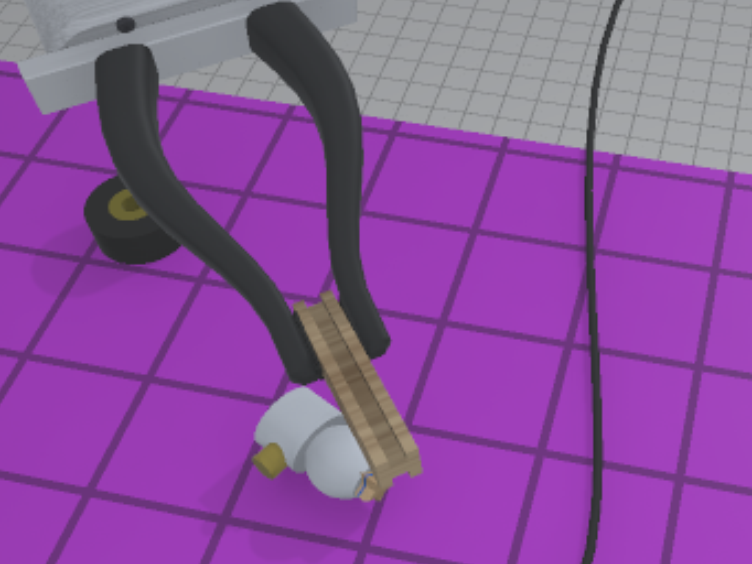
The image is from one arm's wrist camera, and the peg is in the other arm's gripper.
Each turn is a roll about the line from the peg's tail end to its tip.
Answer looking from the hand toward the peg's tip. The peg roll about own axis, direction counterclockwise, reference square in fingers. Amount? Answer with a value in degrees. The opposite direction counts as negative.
0
